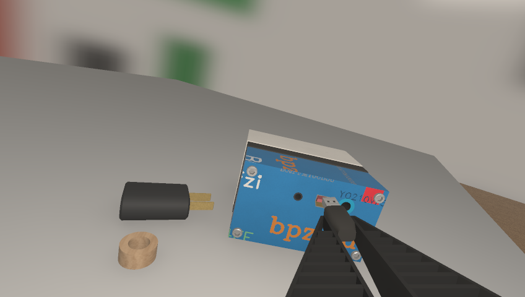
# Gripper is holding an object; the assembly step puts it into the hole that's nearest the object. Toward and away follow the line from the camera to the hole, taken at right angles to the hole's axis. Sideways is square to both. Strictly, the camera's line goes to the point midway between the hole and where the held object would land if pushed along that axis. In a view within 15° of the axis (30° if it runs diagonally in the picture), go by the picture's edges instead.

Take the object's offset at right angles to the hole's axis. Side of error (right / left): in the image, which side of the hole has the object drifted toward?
Right

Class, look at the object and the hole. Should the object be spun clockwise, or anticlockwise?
clockwise

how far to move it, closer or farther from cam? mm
farther, 1.4 mm

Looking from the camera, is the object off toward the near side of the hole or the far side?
Near side

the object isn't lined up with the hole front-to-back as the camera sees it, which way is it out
forward, toward the camera
